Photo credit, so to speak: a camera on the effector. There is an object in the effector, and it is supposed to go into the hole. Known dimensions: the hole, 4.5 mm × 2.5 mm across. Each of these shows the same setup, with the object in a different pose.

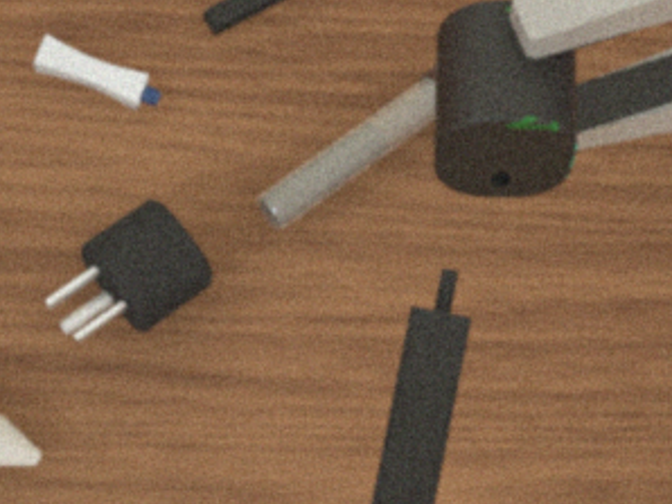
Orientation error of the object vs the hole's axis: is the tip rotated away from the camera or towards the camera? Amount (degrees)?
Towards, 14°

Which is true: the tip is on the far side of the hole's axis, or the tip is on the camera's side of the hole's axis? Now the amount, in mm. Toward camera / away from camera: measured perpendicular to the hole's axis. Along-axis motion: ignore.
Camera's side, 16.3 mm

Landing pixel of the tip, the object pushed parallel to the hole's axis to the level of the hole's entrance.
[451, 119]

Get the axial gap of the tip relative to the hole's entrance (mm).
18.9 mm

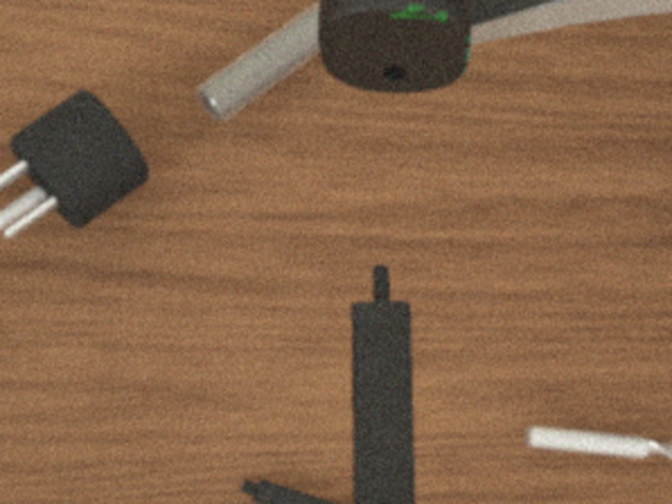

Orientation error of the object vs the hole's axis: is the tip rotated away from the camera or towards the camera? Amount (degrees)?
Away, 1°

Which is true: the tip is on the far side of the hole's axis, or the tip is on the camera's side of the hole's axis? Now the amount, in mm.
Camera's side, 0.2 mm

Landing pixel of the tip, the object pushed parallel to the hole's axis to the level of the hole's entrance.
[385, 72]

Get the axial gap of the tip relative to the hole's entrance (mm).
24.8 mm

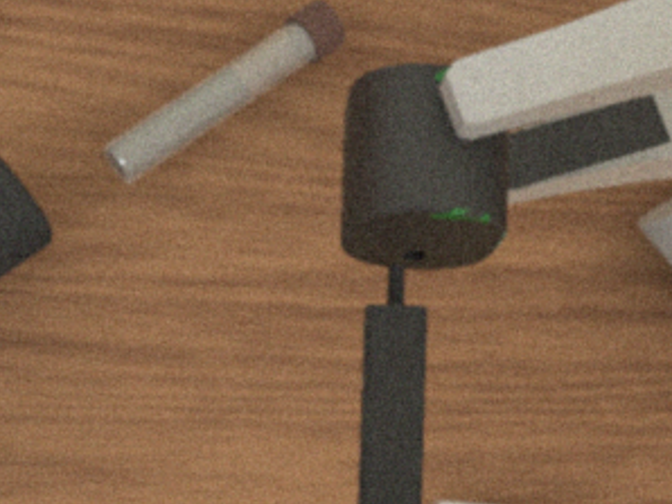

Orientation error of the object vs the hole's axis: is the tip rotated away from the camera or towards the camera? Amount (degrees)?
Towards, 7°

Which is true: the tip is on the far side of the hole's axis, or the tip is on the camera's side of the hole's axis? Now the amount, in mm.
Camera's side, 1.4 mm

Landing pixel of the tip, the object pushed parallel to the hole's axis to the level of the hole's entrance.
[397, 252]

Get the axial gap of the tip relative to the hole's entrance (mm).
1.6 mm

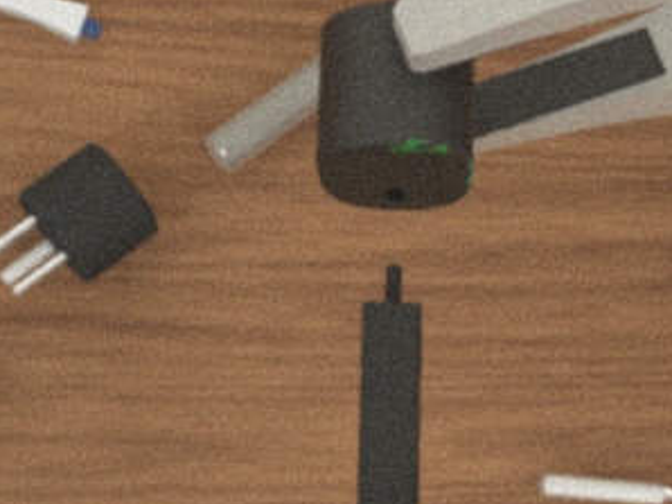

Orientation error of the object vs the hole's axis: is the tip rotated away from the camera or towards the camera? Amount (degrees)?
0°

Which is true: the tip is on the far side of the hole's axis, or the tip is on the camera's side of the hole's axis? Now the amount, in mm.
0.0 mm

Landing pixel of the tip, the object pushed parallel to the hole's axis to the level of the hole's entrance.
[395, 195]

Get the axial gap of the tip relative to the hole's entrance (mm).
9.1 mm

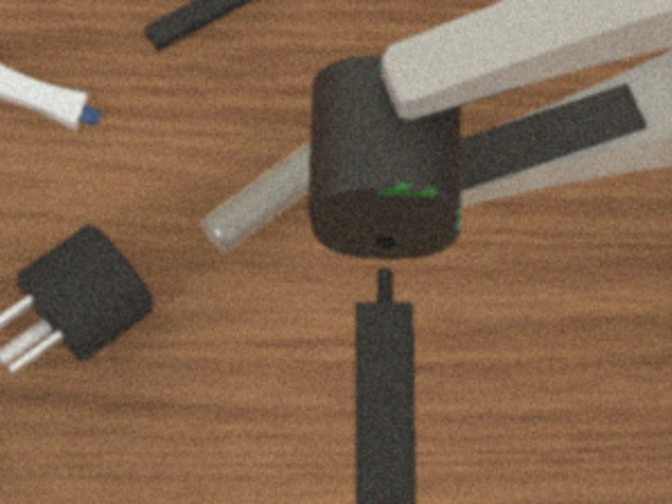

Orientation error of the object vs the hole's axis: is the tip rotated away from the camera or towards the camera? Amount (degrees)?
0°

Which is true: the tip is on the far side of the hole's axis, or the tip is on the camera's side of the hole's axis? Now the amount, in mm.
Camera's side, 1.1 mm

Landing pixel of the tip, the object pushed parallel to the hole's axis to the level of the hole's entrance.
[385, 239]

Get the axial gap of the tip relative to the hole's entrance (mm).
4.3 mm

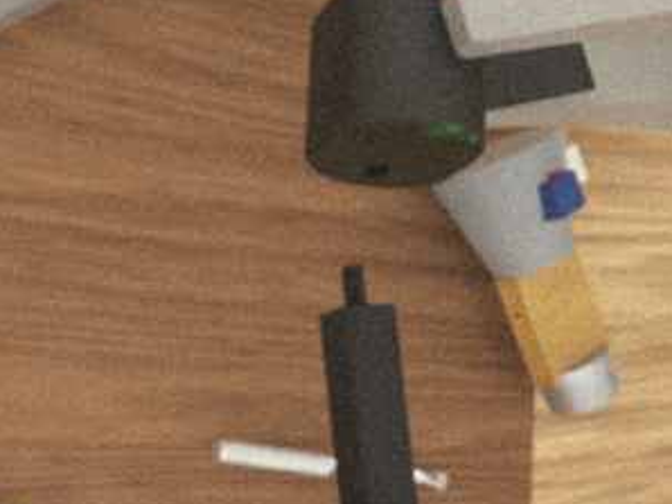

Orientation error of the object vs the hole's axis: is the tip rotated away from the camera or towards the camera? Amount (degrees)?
Towards, 4°

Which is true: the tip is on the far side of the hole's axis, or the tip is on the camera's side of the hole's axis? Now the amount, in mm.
Far side, 1.1 mm

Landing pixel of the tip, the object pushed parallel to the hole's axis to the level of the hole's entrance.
[355, 173]

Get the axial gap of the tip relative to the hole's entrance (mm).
11.1 mm

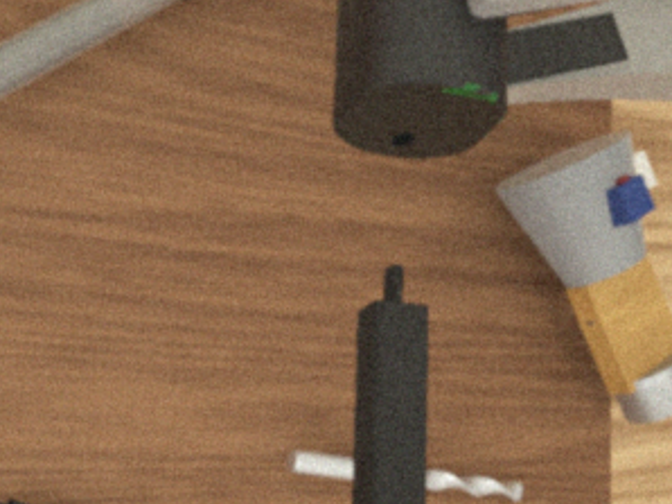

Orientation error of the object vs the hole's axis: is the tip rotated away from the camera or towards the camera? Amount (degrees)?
0°

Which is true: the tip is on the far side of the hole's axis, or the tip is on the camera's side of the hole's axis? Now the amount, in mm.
Far side, 3.5 mm

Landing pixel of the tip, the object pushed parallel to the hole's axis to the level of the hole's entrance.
[396, 150]

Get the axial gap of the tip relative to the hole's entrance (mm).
14.7 mm

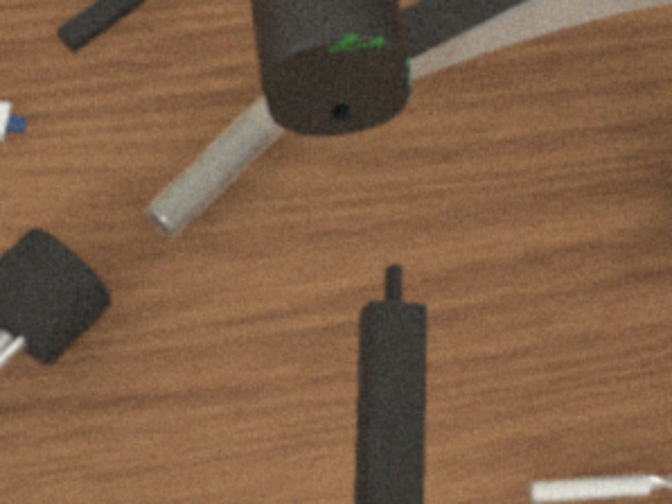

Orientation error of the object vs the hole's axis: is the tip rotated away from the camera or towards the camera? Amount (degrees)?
Towards, 5°

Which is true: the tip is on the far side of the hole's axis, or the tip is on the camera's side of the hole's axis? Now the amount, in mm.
Camera's side, 1.6 mm

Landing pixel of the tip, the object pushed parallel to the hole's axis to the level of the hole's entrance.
[366, 102]

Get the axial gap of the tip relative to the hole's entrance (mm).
22.0 mm
